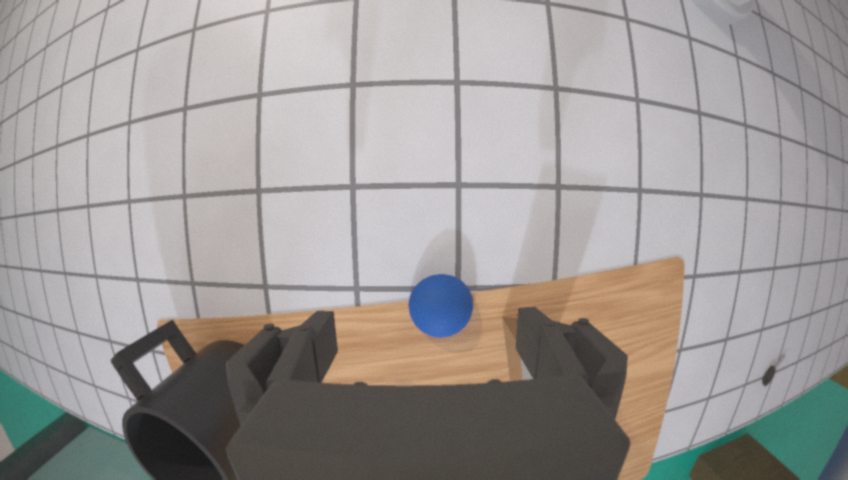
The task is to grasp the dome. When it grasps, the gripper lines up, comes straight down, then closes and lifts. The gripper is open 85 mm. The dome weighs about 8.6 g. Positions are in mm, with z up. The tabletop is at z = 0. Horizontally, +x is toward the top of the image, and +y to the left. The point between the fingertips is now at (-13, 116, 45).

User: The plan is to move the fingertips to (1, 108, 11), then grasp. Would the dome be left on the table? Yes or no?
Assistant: Yes

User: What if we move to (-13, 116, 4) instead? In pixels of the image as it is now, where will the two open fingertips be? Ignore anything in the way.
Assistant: (352, 304) and (499, 301)
